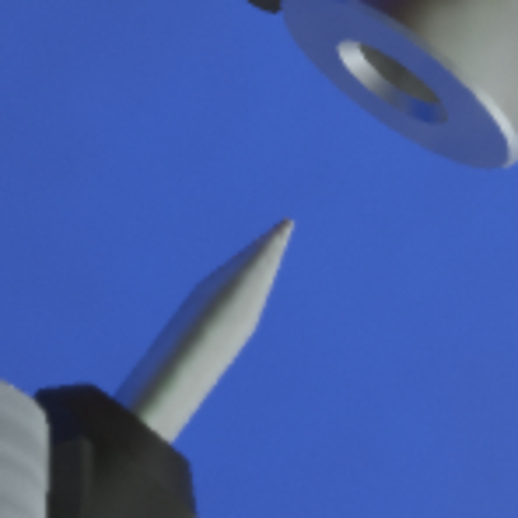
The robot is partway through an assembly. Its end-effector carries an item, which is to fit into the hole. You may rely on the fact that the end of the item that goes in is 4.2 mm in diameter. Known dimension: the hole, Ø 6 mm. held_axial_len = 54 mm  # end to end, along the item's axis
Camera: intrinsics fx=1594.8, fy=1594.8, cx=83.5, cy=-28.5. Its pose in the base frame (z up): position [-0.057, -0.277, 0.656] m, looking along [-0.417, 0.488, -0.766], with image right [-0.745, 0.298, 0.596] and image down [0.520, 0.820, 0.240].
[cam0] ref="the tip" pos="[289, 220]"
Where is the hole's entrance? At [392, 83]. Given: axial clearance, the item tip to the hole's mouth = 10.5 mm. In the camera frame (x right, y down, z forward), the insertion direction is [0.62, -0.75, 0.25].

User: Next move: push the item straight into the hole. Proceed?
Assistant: Yes. It's lined up and straight, so slide it straight in.

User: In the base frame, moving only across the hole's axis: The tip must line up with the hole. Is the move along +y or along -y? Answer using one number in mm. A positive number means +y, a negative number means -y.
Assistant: 0

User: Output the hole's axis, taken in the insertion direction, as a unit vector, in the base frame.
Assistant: [-0.95, -0.31, 0.00]

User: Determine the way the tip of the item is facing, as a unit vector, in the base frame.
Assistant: [-0.95, -0.31, 0.00]

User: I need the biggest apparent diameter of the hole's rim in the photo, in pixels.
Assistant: 102

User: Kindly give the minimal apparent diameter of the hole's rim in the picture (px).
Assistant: 31

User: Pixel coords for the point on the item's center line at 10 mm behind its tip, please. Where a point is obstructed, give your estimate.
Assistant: [186, 360]

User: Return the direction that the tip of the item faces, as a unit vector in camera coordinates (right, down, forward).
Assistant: [0.62, -0.75, 0.25]

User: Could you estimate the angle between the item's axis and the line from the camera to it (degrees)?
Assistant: 78

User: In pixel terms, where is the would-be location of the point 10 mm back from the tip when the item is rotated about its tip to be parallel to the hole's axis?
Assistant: [186, 360]

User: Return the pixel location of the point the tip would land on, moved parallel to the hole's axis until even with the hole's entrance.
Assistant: [392, 83]

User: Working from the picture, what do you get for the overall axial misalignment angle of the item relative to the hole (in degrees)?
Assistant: 0
